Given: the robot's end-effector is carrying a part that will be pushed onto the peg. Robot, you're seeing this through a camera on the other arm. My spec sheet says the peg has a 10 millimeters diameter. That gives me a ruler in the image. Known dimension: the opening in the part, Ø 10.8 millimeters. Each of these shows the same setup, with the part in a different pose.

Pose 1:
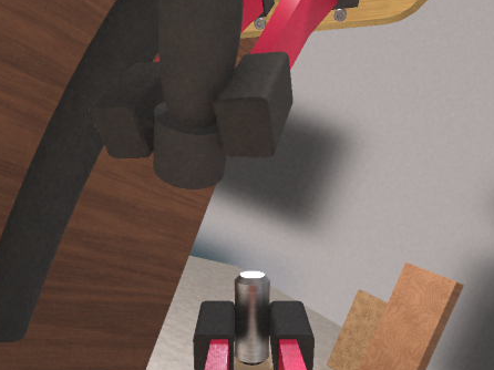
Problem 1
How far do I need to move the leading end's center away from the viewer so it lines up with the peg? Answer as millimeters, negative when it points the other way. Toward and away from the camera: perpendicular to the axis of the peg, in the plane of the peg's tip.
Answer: 22
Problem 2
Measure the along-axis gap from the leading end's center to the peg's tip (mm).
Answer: 29 mm

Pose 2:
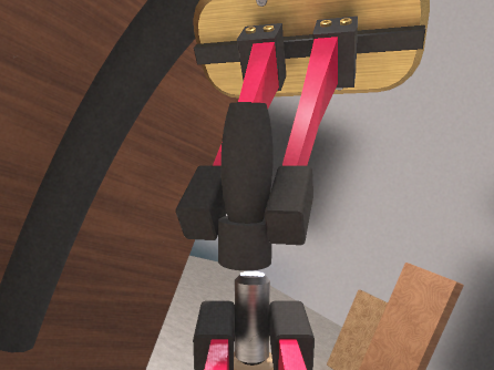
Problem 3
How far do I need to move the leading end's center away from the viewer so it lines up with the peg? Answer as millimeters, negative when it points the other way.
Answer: -1
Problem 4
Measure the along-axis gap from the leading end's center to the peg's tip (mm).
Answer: 3 mm

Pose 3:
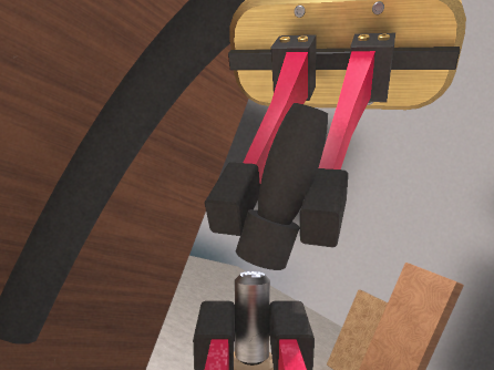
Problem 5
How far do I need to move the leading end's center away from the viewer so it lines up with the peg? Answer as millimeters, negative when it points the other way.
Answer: -2
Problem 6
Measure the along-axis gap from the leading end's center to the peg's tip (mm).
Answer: 4 mm

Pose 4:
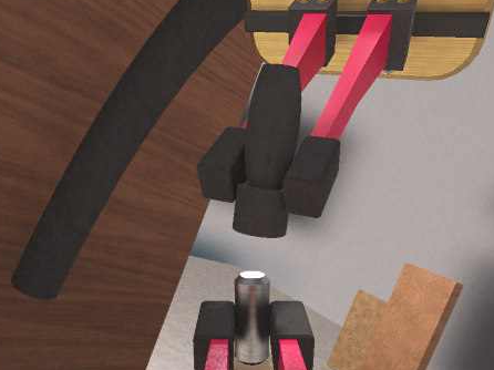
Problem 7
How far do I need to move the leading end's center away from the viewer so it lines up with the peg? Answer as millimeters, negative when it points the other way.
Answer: 0
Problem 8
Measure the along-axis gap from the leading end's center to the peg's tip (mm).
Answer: 12 mm

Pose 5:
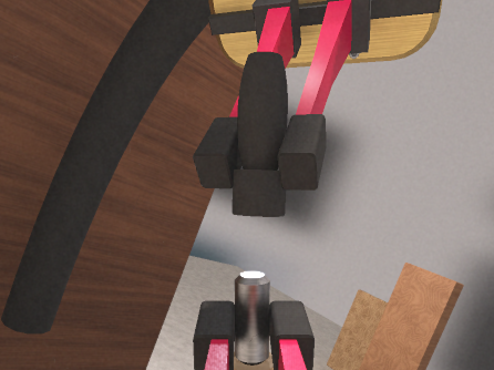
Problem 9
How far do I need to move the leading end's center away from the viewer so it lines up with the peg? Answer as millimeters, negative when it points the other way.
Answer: -4
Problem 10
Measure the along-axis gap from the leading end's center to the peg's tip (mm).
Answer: 16 mm

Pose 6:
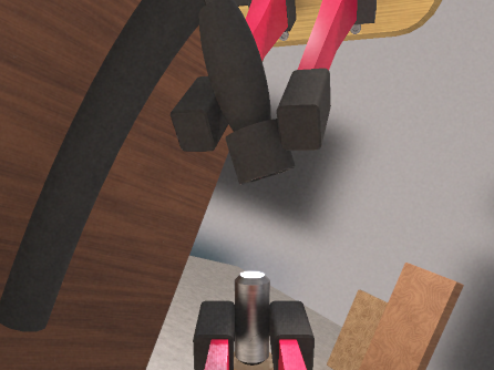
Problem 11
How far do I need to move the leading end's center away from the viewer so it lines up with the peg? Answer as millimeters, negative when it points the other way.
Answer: 5
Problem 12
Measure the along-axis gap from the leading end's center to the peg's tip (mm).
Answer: 27 mm

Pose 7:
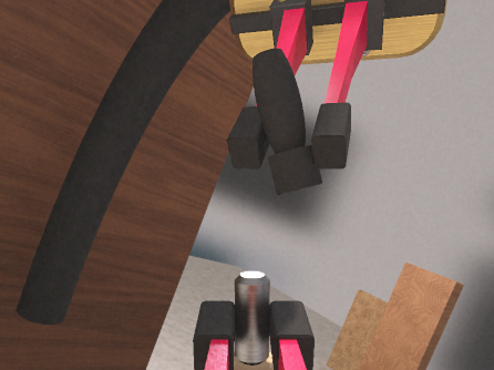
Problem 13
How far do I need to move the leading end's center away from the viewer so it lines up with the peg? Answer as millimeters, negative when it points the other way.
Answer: -22
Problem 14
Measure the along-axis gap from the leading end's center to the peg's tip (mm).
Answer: 22 mm

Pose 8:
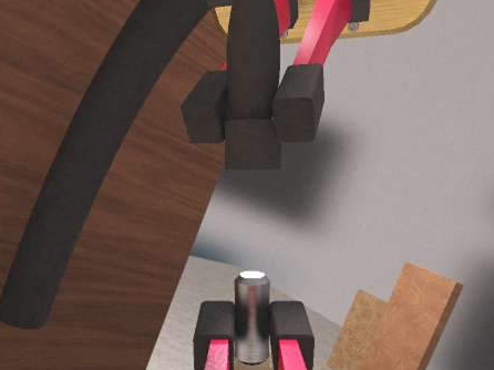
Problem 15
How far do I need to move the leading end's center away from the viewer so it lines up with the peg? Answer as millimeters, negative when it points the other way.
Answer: 0
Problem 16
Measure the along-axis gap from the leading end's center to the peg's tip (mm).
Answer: 29 mm
